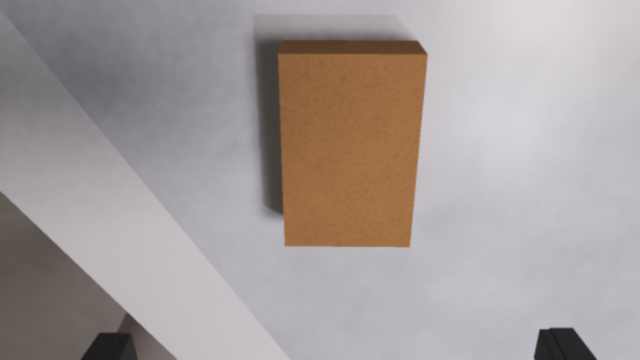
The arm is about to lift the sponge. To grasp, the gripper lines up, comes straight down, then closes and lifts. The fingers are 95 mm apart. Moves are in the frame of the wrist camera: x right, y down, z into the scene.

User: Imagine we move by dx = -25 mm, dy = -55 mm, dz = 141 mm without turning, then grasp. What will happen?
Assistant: A finger hits the sponge on the way in.

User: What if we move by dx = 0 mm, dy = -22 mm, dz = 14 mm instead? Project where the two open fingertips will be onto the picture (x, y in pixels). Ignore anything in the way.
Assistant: (154, 246) and (513, 241)
